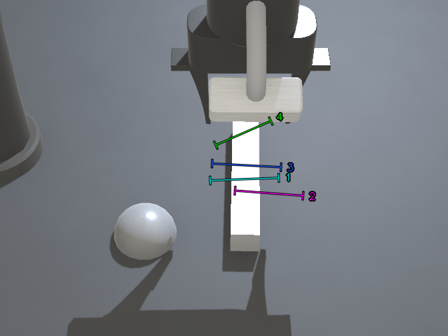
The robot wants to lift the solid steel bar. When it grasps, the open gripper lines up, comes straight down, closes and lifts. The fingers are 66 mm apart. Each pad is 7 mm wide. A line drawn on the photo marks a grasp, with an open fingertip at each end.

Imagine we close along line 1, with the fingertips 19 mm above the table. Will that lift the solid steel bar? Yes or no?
Yes
